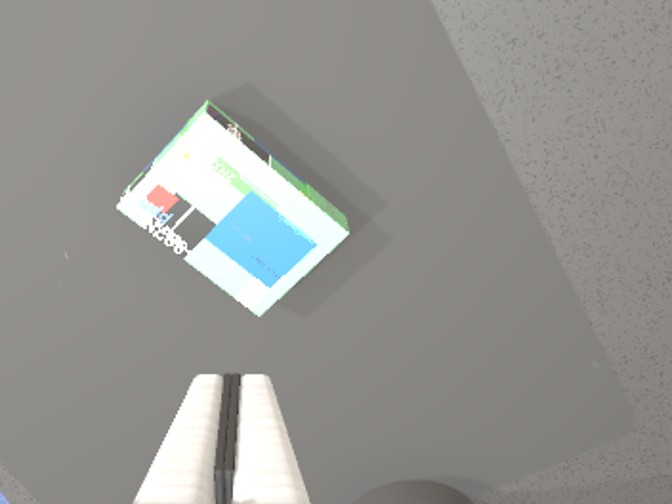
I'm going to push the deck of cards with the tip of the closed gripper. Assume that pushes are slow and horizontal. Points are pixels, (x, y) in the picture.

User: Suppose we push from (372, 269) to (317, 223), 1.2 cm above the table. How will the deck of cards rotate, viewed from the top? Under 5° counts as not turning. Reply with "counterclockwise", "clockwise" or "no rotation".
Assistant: counterclockwise
